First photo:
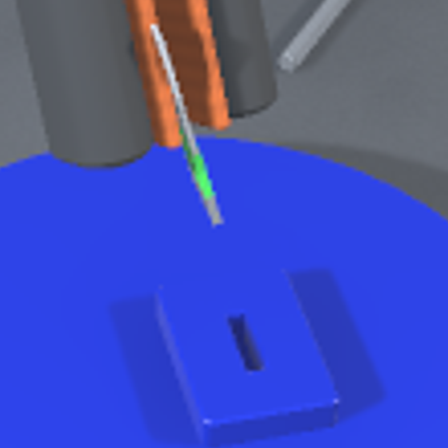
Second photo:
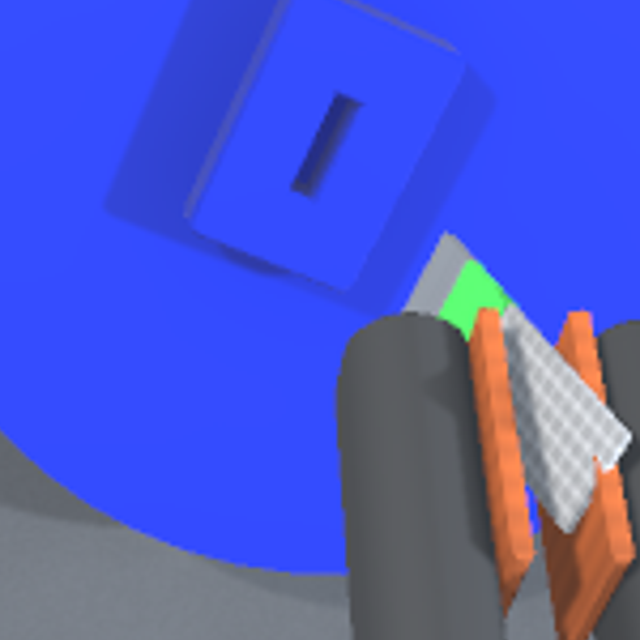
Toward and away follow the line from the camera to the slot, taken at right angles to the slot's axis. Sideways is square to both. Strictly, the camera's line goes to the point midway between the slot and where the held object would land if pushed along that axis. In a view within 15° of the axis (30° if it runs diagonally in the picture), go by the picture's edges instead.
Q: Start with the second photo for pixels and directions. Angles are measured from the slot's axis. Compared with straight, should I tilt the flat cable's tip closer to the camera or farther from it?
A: Farther from the camera.
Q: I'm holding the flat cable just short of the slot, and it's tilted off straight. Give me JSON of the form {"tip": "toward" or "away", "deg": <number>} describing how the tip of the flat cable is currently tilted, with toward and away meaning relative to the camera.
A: {"tip": "toward", "deg": 13}
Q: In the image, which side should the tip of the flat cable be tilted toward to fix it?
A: Right
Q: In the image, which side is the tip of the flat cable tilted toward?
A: Left
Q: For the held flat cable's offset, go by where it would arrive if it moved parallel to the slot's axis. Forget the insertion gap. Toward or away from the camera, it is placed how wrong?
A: Too far away from the camera
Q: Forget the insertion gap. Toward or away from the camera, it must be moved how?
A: Toward the camera
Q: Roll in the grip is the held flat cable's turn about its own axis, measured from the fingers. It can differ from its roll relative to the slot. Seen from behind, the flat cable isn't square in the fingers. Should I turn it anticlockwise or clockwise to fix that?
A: anticlockwise
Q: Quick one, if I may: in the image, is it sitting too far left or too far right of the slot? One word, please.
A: right
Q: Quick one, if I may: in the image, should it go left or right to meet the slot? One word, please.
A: left
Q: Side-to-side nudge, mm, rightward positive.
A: -2.5 mm
